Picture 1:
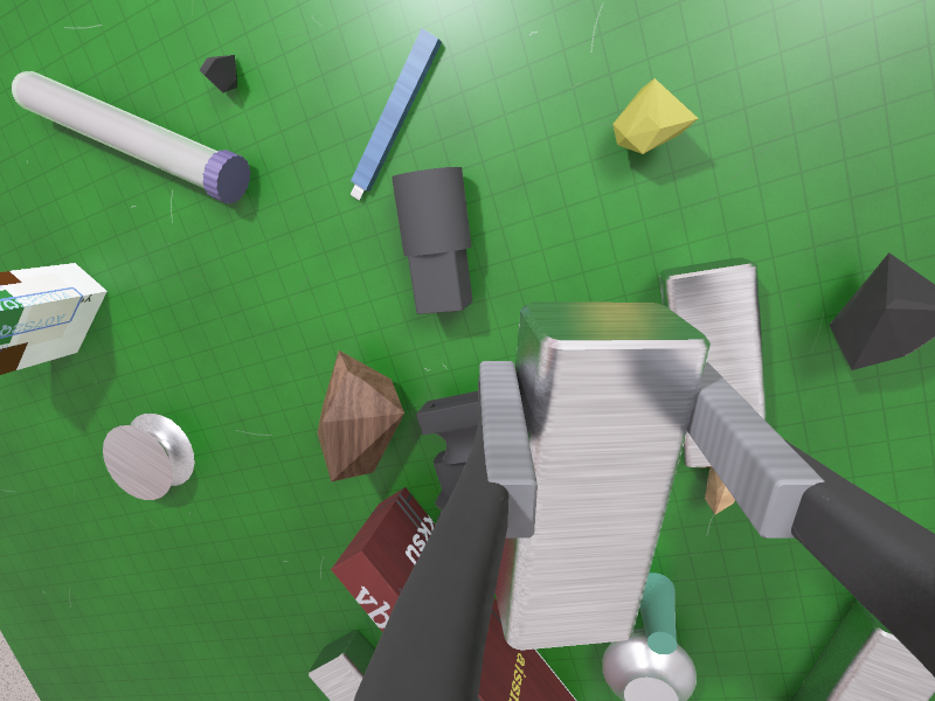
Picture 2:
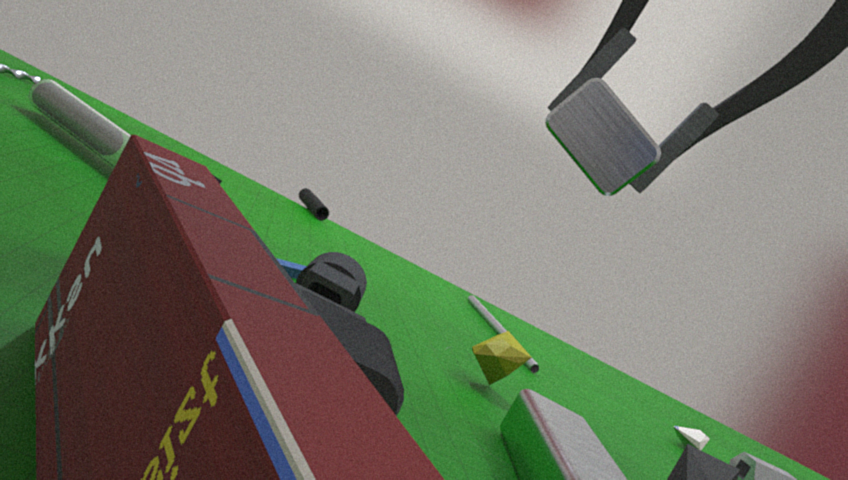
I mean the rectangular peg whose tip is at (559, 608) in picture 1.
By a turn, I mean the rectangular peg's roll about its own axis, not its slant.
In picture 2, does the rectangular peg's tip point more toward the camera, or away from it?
toward

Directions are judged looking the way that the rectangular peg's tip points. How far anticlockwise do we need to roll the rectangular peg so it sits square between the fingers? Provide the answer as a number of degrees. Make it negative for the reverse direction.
-7

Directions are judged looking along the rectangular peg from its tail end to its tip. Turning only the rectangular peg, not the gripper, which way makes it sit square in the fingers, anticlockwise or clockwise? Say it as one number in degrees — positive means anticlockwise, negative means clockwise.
-7

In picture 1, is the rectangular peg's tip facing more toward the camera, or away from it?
away

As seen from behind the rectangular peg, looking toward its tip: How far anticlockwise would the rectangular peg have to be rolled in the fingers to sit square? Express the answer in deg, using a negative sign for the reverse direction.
-7
